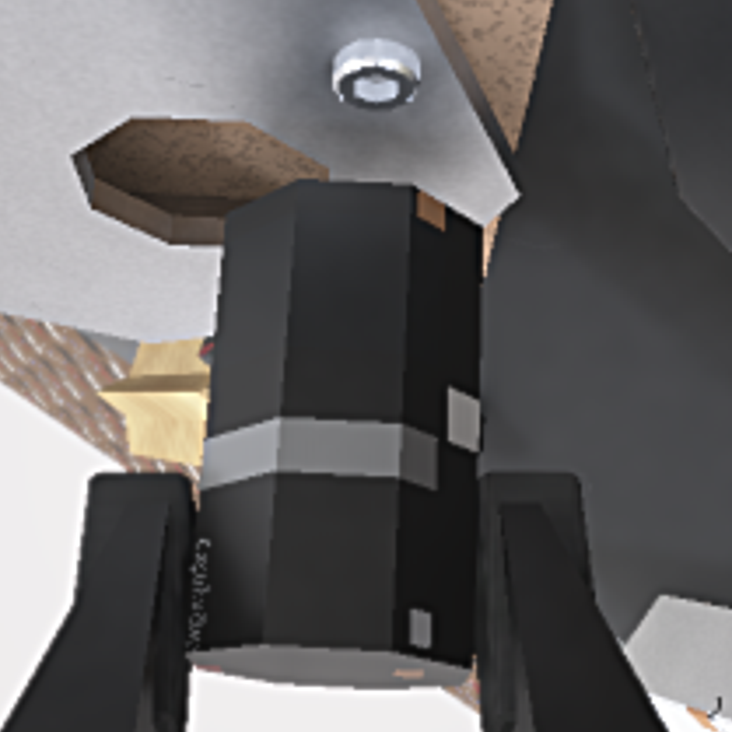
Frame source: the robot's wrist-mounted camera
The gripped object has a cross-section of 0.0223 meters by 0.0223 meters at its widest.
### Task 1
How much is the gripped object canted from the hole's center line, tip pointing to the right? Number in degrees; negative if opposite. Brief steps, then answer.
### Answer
Tip at (354, 245)
30 mm back along its center line: (334, 572)
If it were straight, that would be at (334, 572)
The difference has a component of 0.0 px to the right
At about 12.14 px/mm, that's 0.0 / 12.14 = 0.0 mm
Its back end leans asin(0.0 / 30) = 0° that way
Final answer: 0

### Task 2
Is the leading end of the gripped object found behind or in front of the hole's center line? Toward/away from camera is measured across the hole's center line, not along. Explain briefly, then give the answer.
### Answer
Tip at (354, 245), hole at (204, 189)
Gap along the axis ≈ 6.6 mm
Pushed straight in, it lands at (357, 180)
Its miss has a component of 22.9 px toward the viewer
Scale that way ≈ 5.48 px/mm
Offset = 22.9 / 5.48 = 4.2 mm
Final answer: in front

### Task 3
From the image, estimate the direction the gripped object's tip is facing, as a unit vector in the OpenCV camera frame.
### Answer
[0.06, -0.95, 0.31]

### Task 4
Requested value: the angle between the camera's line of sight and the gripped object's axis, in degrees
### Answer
63 degrees
